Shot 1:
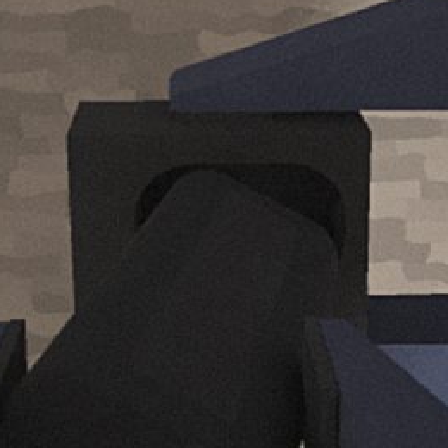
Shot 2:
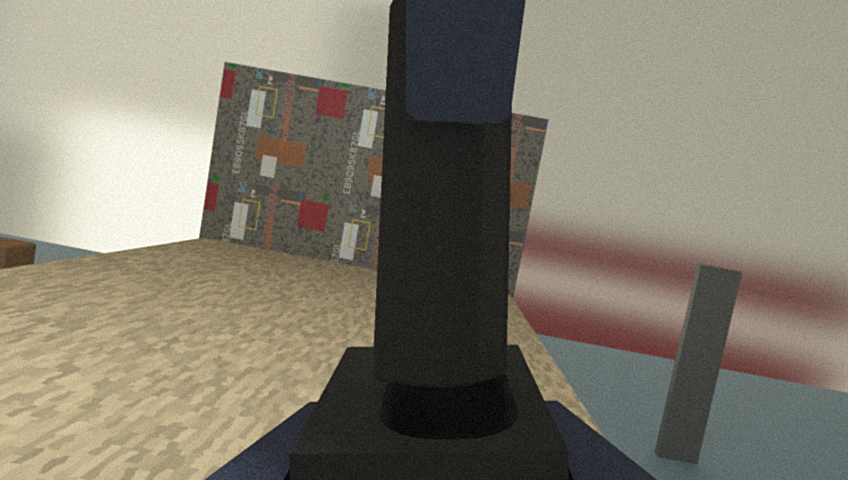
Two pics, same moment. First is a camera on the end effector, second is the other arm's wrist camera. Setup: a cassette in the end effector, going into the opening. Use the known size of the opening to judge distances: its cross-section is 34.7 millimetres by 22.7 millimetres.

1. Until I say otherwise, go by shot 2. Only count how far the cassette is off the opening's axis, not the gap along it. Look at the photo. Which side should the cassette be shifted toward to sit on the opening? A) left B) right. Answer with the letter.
B
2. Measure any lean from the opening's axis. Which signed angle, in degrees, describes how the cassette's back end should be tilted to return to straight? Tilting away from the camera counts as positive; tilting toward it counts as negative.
-13°
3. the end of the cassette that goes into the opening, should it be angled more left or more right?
right
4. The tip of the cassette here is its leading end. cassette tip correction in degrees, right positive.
3
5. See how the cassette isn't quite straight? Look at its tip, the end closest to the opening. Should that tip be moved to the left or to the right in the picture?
Right
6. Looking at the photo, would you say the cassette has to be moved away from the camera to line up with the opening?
Yes
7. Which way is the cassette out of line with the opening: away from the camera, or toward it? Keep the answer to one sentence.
It is out of line toward the camera.
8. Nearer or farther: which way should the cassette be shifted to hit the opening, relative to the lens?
Farther
